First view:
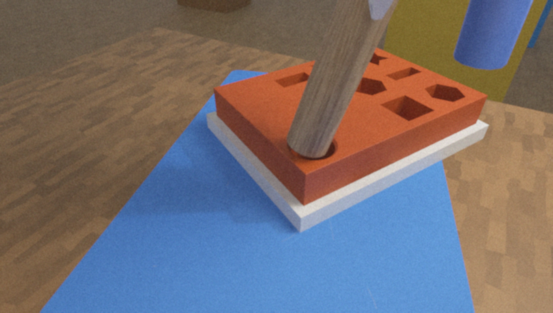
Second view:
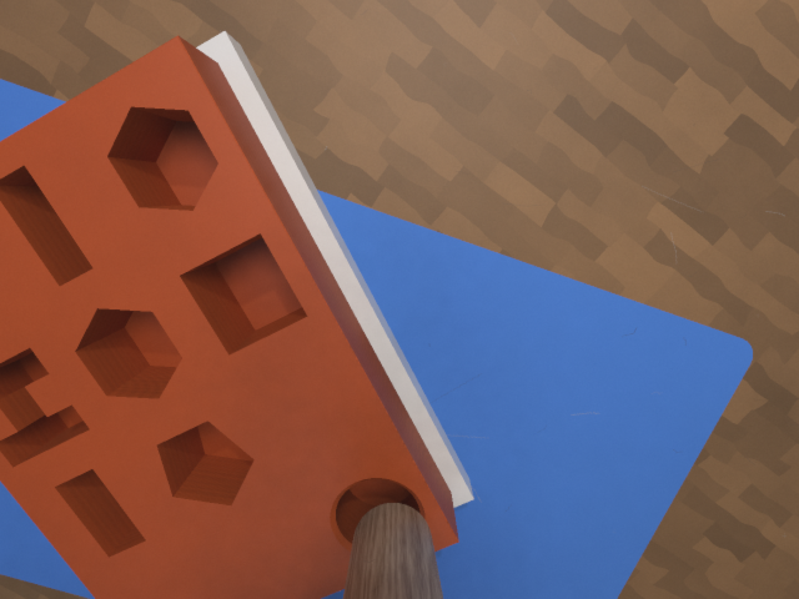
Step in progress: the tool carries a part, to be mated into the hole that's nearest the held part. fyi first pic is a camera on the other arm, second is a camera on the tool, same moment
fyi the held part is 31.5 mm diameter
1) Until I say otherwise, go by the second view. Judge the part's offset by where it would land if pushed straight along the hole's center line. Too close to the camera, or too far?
Too far.

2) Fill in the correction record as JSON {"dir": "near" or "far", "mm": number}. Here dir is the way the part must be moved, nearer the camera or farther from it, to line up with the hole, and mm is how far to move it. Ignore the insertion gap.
{"dir": "near", "mm": 6}

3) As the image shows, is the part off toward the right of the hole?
Yes

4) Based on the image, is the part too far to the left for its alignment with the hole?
No

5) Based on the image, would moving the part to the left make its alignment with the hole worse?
No

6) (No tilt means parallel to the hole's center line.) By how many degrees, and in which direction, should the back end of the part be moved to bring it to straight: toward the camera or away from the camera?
16°, away from the camera
